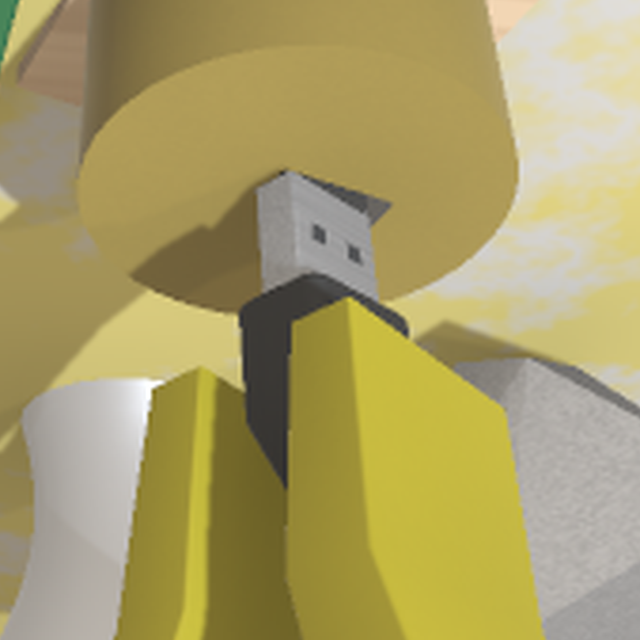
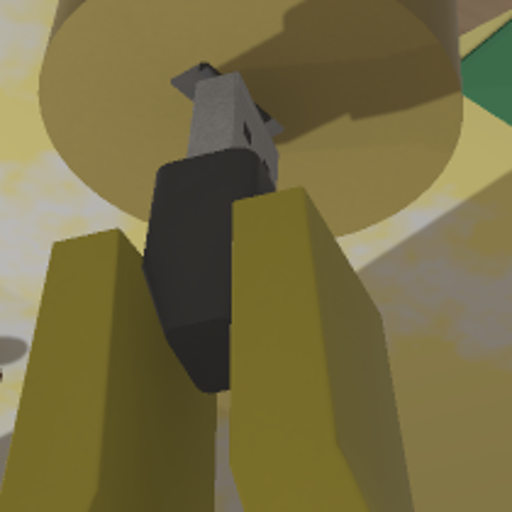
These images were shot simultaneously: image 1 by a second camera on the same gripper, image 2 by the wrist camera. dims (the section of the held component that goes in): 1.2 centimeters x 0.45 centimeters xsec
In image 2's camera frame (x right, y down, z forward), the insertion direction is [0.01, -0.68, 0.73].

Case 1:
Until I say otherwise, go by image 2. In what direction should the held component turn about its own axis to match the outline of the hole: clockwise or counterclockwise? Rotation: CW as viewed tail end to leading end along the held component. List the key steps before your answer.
Across its leading end, its midline runs from (217, 122) to (259, 112)
Matched to the hole, that would run from (221, 127) to (255, 107)
So it's rolled about 20° clockwise
=> Counterclockwise

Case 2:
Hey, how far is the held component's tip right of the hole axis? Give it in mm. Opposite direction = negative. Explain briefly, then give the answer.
Leading end at (238, 117), hole at (228, 105)
Gap along the axis ≈ 0.6 mm
Pushed straight in, it lands at (239, 113)
Its miss has a component of 11.9 px right
Scale that way ≈ 9.97 px/mm
Offset = 11.9 / 9.97 = 1.2 mm
=> 1.2

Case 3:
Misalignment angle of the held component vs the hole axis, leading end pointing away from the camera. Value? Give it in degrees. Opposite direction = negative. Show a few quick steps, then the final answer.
If it were straight, the held component would be seen about 47° from end-on
It's seen about 43° from end-on
Its tail end leans 47 - 43 = 4° towards the camera, so its leading end points away from the camera
=> 4

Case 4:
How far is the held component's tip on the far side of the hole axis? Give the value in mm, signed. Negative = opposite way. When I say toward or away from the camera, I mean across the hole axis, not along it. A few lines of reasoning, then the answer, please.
Image 2: leading end at (238, 117), hole at (228, 105)
Image 1: leading end at (313, 202), hole at (327, 200)
Let g be the gap along the axis, d the offset away from image 2's camera, and s the offset to the right in image 2
s ≈ 1.2 mm
In image 2 it looks 1.1 mm out along the axis: 0.73 g + 0.68 d = 1.1
In image 1 it looks 0.1 mm out along the axis: 0.8 g - 0.59 d + 0.11 s = 0.1
Solving: g = 0.6 mm, d = 0.9 mm
=> 0.9
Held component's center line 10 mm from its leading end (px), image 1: (322, 293)
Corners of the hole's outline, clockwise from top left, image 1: (284, 168), (394, 203), (368, 230), (259, 197)
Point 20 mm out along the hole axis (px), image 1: (344, 381)
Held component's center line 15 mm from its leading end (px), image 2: (228, 228)
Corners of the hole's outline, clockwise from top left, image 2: (167, 81), (205, 60), (286, 129), (249, 148)
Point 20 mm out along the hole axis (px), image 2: (209, 268)
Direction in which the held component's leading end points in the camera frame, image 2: [-0.01, -0.62, 0.78]
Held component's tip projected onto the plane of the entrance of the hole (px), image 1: (313, 197)
